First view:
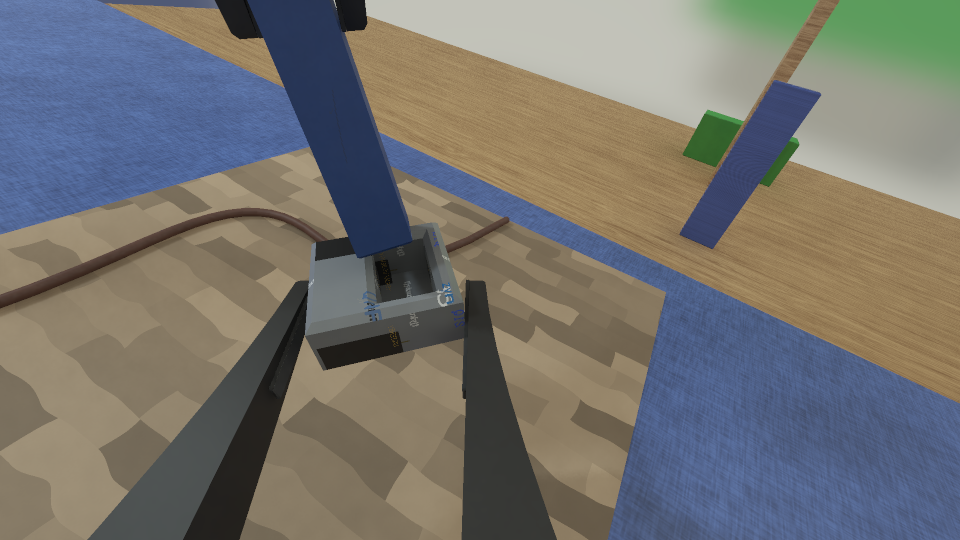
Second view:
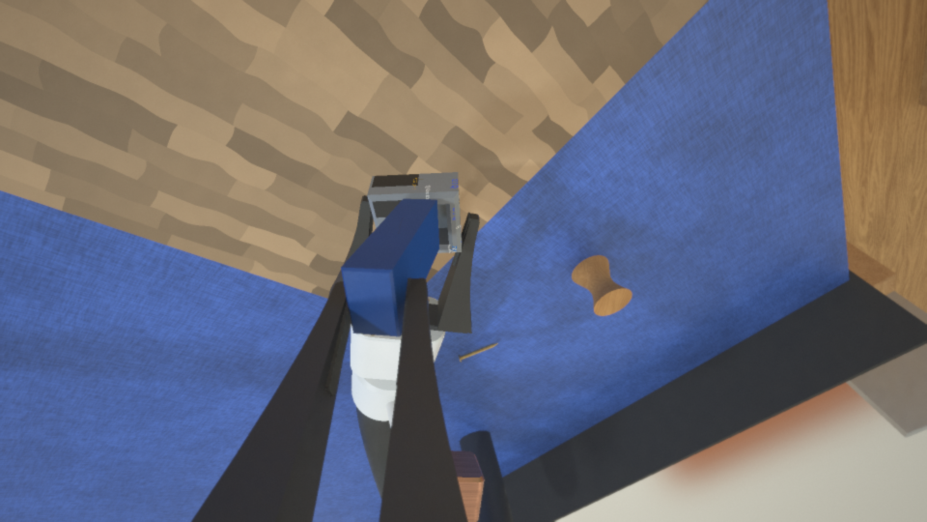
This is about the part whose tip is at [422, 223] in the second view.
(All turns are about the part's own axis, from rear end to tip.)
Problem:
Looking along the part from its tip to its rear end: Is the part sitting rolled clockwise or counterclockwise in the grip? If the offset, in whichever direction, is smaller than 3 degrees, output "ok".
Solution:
ok
